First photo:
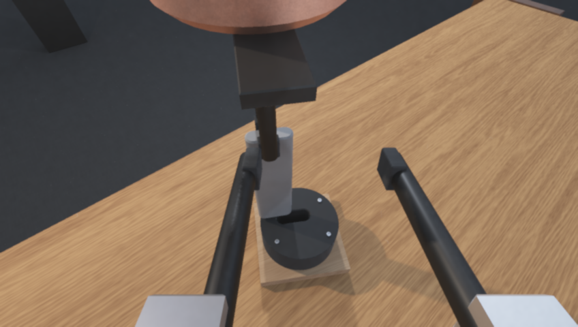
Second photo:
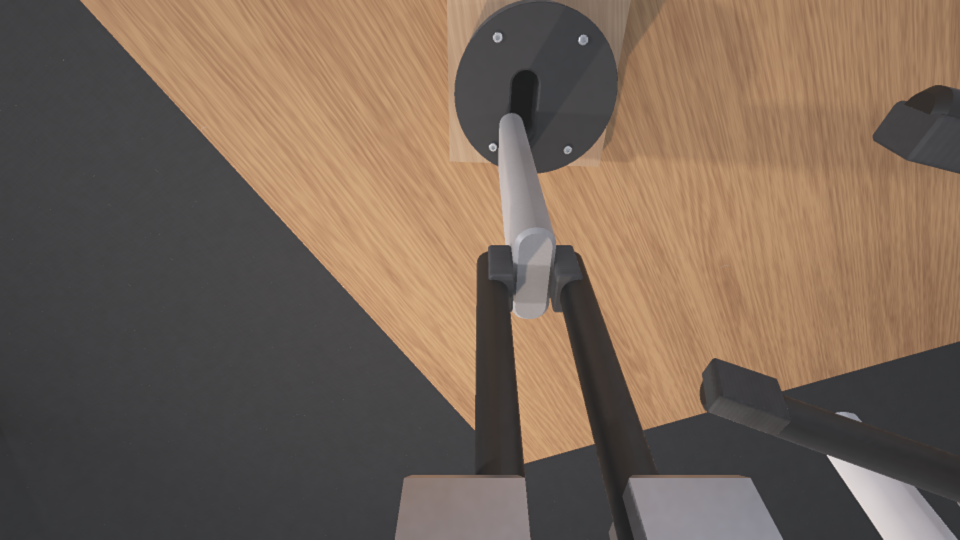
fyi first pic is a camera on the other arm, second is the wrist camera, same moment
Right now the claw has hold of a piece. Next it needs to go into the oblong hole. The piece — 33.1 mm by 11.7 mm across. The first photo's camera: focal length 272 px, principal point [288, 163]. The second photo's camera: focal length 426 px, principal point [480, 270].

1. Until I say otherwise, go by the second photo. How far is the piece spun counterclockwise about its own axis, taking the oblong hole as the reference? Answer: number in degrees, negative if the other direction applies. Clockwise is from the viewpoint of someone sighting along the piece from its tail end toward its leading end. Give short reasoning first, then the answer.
Across its leading end, its midline runs from [501, 145] to [519, 145]
Matched to the oblong hole, that would run from [501, 145] to [519, 146]
So it's rolled about 1° counterclockwise
So: 1
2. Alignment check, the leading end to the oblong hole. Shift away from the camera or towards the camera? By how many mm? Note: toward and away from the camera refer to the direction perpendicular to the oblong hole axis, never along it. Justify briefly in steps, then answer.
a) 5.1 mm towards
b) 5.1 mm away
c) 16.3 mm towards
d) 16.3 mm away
The second photo: leading end at [510, 145], oblong hole at [523, 108]
The first photo: leading end at [275, 211], oblong hole at [293, 216]
Let g be the gap along the axis, d the offset away from the second photo's camera, and s the offset to the right in the second photo
s ≈ -8.9 mm
In the second photo it looks 16.0 mm out along the axis: 0.24 g + 0.97 d + 0.08 s = 16.0
In the first photo it looks 3.4 mm out along the axis: 0.47 g - 0.34 d - 0.81 s = 3.4
Solving: g = 3.7 mm, d = 16.3 mm
So: c
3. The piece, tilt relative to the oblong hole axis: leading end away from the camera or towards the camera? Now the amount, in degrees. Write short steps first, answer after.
If it were straight, the piece would be seen about 18° from end-on
It's seen about 19° from end-on
Its tail end leans 19 - 18 = 1° away from the camera, so its leading end points towards the camera
So: 1° towards
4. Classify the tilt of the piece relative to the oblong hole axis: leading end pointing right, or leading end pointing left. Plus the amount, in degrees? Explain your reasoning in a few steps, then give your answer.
Leading end at [510, 145]
50 mm back along its center line: [517, 186]
If it were straight, that would be at [512, 185]
The difference has a component of 4.1 px right
At about 2.43 px/mm, that's 4.1 / 2.43 = 1.7 mm
Its tail end leans asin(1.7 / 50) = 2° that way, so its leading end points left
So: 2° left
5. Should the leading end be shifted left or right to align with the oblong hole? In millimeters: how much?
8.9 mm right
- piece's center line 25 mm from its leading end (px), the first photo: [274, 199]
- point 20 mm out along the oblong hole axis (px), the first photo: [293, 206]
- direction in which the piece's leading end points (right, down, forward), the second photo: [0.00, -0.58, 0.82]
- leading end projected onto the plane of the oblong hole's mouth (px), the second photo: [509, 143]
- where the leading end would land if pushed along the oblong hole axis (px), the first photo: [275, 213]
